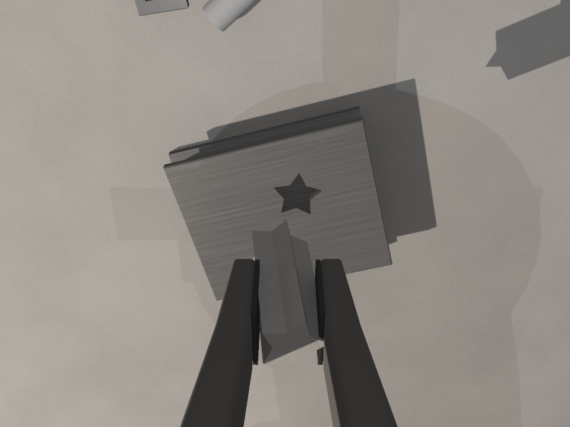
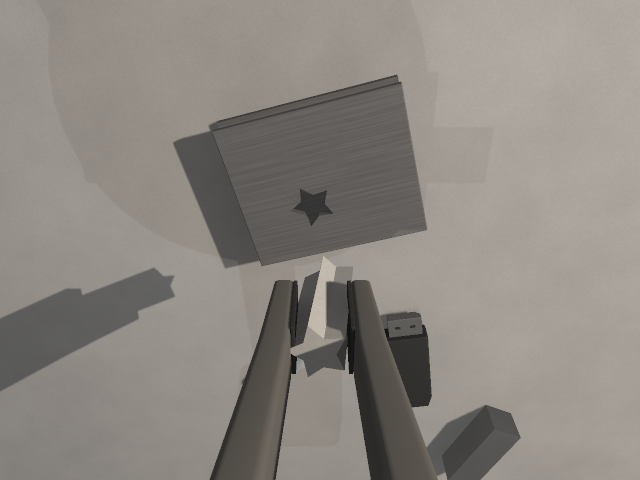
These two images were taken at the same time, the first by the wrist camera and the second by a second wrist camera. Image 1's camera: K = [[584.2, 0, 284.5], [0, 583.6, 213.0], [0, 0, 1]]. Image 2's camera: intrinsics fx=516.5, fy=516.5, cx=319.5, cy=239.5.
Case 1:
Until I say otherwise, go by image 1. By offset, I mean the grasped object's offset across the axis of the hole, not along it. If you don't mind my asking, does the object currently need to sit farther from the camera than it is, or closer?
farther

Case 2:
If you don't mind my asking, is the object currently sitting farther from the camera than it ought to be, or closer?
closer

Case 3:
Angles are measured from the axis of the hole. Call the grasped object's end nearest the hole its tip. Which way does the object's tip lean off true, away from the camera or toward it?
Toward

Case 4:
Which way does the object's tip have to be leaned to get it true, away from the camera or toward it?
Away

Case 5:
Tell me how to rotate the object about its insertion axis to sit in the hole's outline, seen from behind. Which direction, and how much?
Counterclockwise, 14.4 degrees

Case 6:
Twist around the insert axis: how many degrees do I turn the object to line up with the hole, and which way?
14.4°, counterclockwise

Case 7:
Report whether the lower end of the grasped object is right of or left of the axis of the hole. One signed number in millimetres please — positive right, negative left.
-5.9

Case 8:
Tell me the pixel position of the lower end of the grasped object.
(276, 243)

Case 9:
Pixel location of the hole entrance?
(297, 195)

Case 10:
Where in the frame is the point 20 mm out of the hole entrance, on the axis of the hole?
(298, 228)

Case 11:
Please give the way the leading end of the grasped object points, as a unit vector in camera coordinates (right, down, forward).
[-0.11, -0.57, 0.82]

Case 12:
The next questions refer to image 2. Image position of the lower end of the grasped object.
(331, 278)

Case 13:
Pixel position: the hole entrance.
(312, 206)

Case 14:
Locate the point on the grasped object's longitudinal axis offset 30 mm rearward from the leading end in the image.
(320, 339)

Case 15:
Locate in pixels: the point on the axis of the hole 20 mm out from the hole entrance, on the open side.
(311, 234)

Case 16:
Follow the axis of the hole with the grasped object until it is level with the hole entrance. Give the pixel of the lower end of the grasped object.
(329, 220)

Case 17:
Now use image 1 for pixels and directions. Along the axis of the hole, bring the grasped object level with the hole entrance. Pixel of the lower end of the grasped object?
(278, 179)
